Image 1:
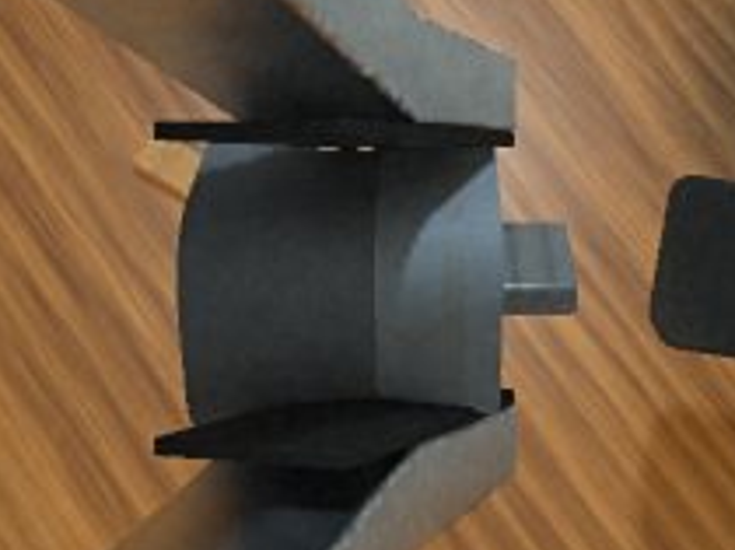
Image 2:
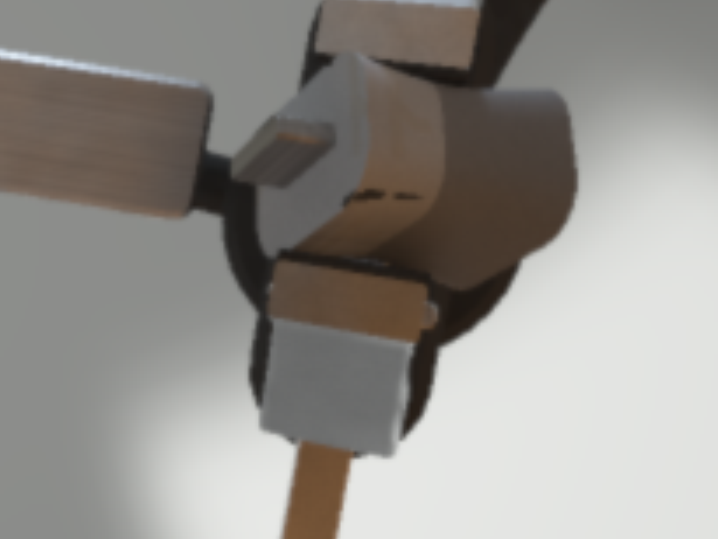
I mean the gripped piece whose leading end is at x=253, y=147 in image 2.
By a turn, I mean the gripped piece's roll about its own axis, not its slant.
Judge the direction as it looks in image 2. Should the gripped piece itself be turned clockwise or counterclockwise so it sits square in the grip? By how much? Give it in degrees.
25.1° clockwise
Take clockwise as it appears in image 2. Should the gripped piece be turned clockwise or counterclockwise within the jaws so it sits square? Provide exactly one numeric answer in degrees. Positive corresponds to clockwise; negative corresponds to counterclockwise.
25.1
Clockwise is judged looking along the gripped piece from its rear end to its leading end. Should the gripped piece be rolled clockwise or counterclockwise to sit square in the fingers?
counterclockwise
